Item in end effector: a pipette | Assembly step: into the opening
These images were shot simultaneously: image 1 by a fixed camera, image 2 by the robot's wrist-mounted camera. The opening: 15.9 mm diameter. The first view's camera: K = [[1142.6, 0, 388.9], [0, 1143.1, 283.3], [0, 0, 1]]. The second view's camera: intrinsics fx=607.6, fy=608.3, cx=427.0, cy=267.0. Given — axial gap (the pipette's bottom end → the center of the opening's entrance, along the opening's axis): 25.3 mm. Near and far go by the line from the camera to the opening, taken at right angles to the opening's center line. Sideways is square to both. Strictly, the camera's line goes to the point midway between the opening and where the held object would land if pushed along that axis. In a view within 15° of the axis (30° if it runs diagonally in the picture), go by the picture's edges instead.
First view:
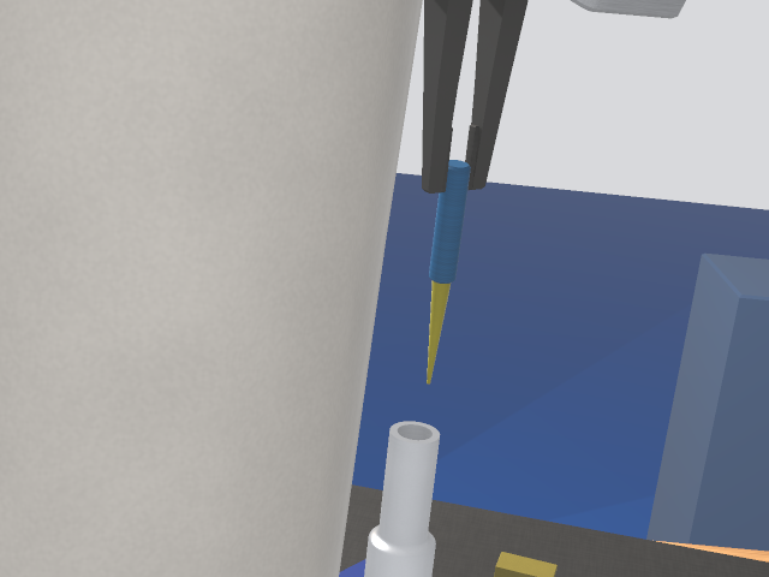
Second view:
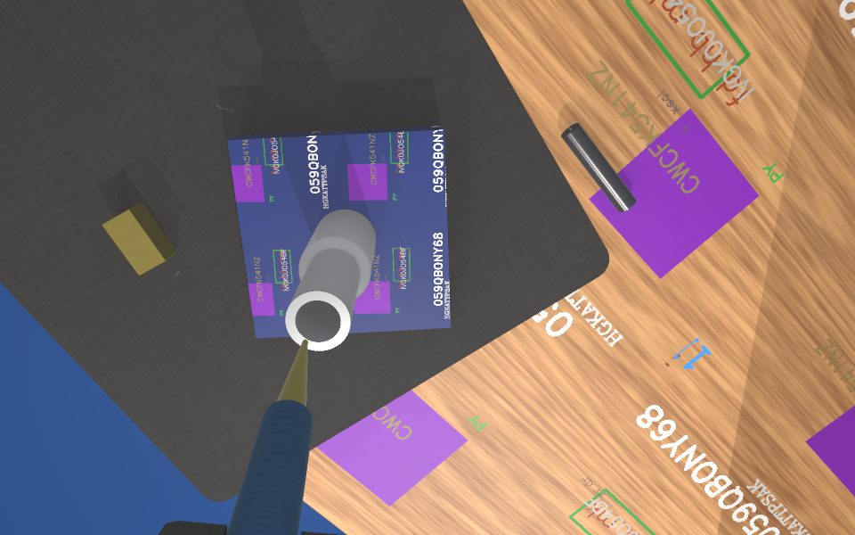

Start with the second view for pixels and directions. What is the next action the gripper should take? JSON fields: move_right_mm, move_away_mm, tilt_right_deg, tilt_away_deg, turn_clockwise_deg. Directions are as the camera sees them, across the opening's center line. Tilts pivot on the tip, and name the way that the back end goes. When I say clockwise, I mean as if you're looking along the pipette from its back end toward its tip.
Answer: {"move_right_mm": 1.8, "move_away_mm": 3.8, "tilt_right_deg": -3, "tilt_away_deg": 6, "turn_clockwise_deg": 0}
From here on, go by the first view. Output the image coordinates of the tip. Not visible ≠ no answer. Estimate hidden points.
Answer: (428, 383)
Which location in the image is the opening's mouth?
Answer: (414, 432)
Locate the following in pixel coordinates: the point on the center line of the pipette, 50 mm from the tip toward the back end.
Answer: (441, 279)
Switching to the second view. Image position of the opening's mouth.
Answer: (318, 321)
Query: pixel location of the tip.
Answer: (305, 341)
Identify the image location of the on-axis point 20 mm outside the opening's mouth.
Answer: (309, 346)
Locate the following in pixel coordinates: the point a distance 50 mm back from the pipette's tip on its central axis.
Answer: (288, 420)
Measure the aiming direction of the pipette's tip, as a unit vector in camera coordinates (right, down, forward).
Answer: [-0.12, -0.24, 0.96]
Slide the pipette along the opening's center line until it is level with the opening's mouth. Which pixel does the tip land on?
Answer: (316, 310)
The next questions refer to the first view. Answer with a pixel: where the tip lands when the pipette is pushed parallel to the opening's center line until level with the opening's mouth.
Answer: (422, 435)
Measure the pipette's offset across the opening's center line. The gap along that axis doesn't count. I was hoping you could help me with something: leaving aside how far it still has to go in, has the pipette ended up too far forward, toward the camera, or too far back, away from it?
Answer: forward
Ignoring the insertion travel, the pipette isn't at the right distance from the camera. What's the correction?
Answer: Move it farther from the camera.
